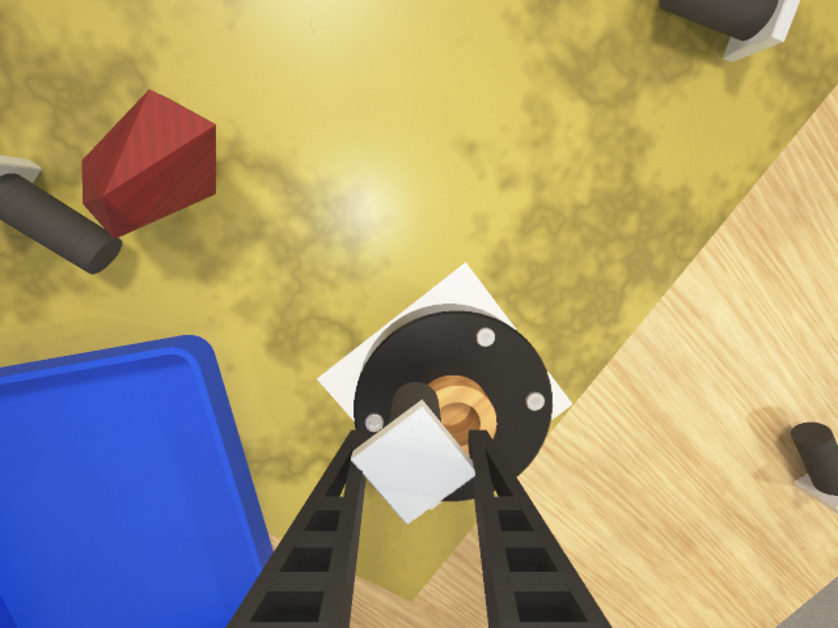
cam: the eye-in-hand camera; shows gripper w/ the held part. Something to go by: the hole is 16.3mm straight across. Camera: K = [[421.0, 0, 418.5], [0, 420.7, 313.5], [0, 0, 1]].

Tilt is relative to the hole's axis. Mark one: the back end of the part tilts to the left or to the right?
left

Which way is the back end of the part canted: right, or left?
It's canted left.

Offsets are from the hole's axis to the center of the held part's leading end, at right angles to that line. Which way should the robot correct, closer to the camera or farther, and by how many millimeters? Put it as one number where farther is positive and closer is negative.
+13.7 mm

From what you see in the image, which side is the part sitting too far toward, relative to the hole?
The left

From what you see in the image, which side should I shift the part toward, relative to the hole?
The right

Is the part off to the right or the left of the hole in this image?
The left
